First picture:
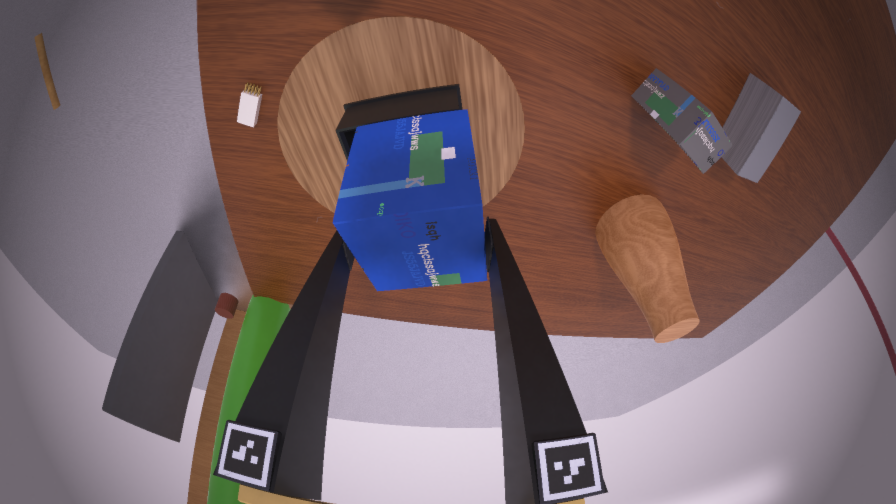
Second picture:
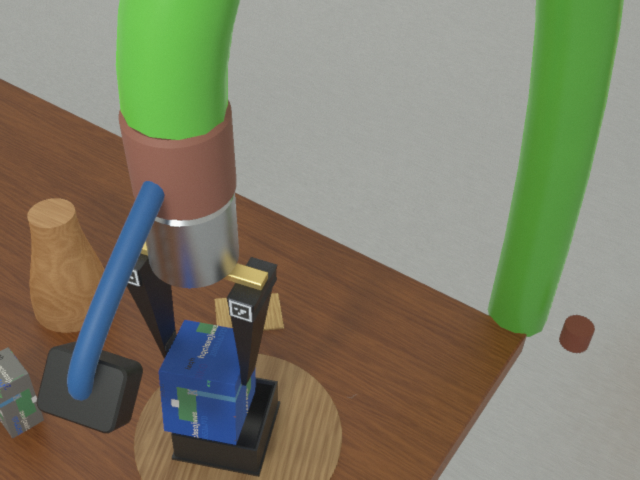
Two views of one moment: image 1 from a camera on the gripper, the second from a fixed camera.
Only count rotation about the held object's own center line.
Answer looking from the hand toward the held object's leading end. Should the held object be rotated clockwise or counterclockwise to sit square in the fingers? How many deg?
clockwise, 9°
